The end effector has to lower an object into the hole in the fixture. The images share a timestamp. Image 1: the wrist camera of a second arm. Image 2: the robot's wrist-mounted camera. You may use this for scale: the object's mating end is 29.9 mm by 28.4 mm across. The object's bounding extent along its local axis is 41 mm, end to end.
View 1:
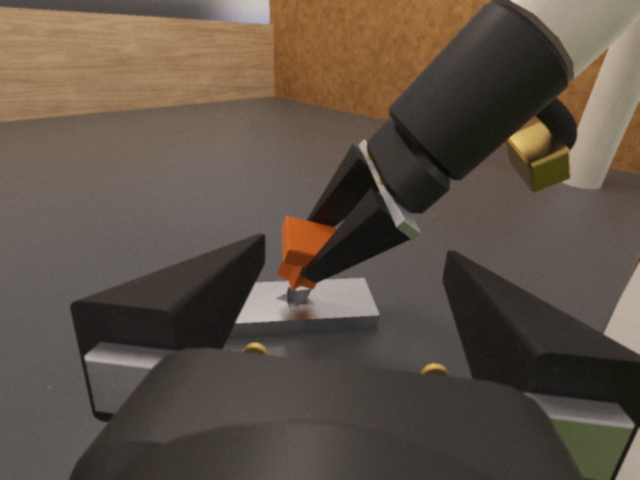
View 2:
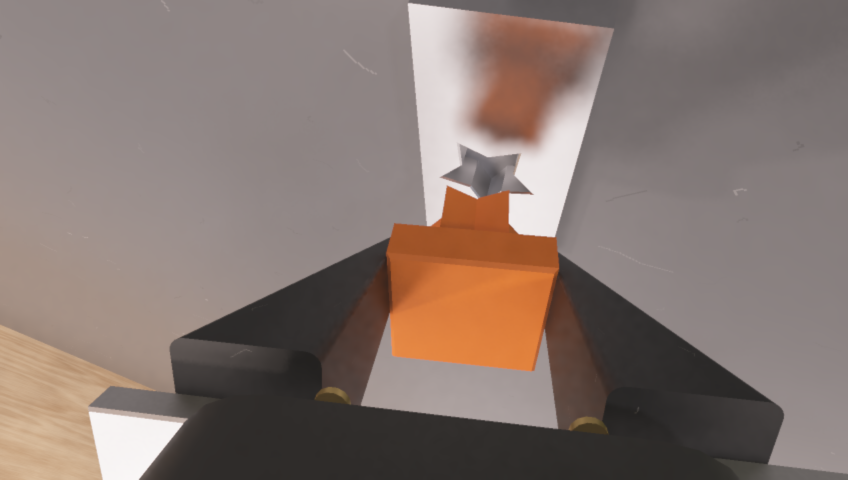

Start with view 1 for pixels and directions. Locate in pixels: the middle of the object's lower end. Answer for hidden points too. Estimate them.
(296, 278)
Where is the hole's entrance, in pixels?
(296, 297)
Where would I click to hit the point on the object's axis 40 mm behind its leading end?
(314, 238)
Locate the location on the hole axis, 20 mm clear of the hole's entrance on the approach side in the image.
(296, 276)
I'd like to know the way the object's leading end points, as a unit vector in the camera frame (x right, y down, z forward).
[-0.34, 0.77, 0.54]
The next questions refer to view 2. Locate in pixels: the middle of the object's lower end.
(475, 219)
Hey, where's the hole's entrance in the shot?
(486, 176)
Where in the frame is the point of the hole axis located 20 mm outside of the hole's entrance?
(473, 225)
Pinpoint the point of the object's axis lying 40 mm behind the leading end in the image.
(466, 318)
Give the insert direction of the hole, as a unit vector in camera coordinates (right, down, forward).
[0.27, -0.82, 0.50]
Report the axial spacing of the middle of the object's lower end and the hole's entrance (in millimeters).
17.7 mm
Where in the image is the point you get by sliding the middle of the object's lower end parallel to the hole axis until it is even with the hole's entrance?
(486, 176)
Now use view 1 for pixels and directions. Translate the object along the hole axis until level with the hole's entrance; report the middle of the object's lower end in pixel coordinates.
(296, 297)
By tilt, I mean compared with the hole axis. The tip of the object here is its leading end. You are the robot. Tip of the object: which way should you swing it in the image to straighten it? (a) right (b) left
a
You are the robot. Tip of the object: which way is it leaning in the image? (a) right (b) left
b
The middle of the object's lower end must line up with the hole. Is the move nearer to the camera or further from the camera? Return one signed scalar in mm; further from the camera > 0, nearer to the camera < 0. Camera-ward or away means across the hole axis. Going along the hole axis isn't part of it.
0.1
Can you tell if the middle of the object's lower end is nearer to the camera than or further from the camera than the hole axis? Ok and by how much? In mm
Nearer, 0.1 mm
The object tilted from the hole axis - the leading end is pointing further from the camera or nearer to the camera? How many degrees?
Further, 7°
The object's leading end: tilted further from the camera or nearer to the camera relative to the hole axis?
Further
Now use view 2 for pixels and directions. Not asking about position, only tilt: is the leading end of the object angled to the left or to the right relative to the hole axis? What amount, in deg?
Left, 6°
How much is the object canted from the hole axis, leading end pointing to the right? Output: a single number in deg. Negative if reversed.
-6
